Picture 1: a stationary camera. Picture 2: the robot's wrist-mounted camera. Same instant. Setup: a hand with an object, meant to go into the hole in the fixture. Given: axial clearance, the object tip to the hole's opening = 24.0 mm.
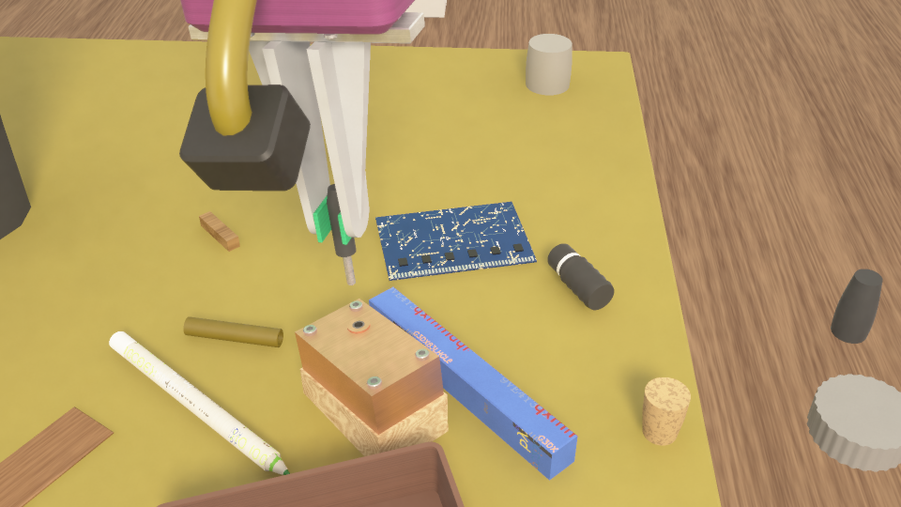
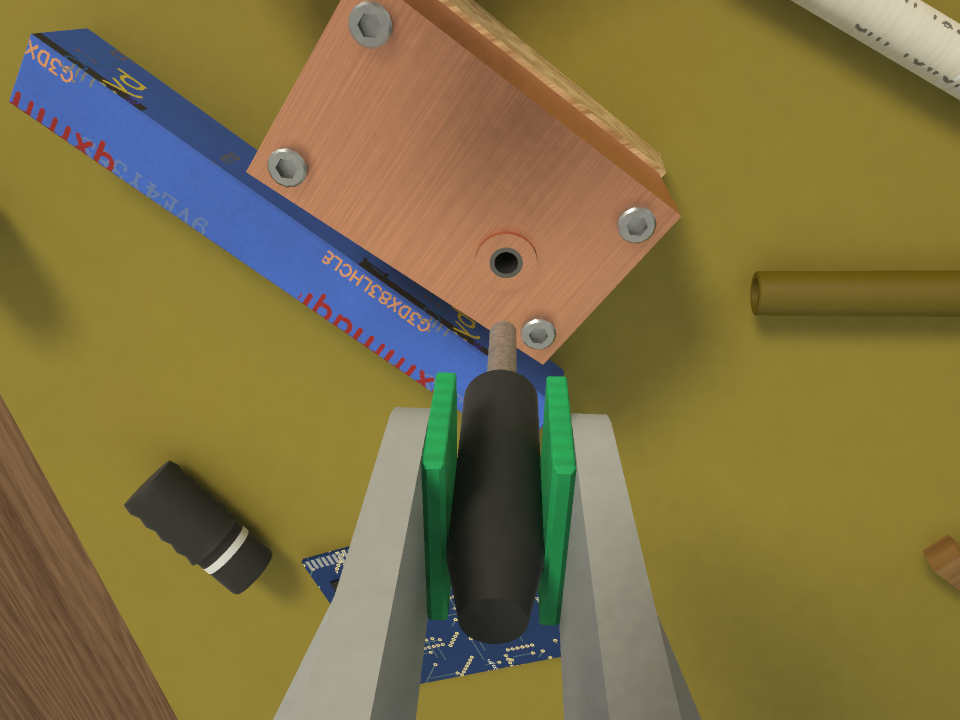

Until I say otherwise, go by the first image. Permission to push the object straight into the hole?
Yes. It's lined up and straight, so push it straight in.
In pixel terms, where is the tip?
(351, 283)
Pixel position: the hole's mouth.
(358, 324)
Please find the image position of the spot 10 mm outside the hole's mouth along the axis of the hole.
(355, 307)
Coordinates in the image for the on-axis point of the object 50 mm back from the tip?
(335, 190)
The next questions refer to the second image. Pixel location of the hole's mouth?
(506, 262)
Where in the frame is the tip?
(503, 330)
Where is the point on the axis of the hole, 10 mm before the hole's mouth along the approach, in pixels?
(505, 288)
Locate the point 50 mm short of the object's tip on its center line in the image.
(493, 607)
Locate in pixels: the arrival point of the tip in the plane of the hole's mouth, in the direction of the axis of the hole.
(505, 262)
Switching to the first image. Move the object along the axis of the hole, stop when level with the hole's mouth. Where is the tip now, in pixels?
(358, 324)
